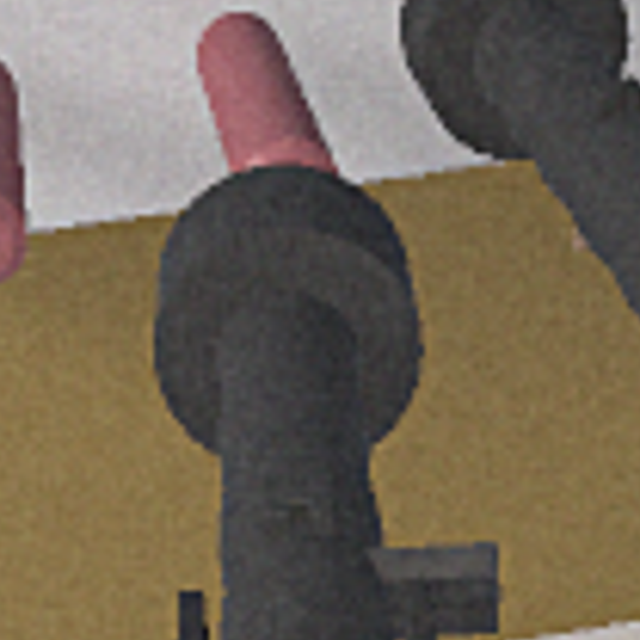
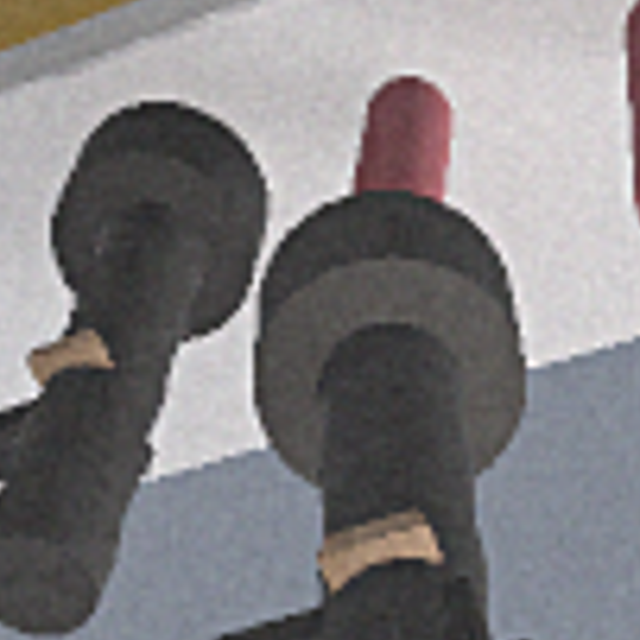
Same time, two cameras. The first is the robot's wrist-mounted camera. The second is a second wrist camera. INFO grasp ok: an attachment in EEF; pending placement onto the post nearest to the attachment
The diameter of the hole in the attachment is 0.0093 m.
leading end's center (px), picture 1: (284, 286)
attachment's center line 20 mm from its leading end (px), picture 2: (394, 443)
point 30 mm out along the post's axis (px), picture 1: (354, 358)
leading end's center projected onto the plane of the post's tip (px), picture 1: (268, 239)
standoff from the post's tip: 10 mm
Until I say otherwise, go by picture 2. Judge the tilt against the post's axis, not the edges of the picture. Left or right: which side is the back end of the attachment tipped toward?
Right
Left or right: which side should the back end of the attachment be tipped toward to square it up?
Left
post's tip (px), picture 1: (292, 195)
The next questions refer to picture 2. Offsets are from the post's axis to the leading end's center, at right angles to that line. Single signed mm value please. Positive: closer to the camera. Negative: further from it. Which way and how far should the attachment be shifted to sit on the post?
-4
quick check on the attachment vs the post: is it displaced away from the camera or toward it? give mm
toward the camera, 4 mm
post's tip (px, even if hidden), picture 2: (382, 300)
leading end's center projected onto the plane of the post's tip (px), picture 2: (394, 256)
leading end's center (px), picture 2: (385, 314)
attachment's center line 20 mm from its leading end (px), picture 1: (292, 411)
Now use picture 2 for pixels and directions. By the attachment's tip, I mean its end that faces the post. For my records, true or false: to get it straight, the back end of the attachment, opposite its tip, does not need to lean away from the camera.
False
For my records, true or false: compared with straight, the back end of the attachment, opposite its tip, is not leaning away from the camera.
True
